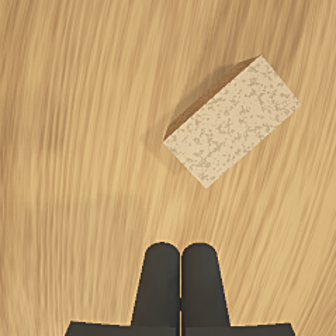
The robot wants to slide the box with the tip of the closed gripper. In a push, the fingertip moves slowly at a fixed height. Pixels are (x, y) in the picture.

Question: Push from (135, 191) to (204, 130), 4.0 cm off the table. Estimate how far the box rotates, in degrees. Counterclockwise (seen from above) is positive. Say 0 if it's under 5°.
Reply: 0
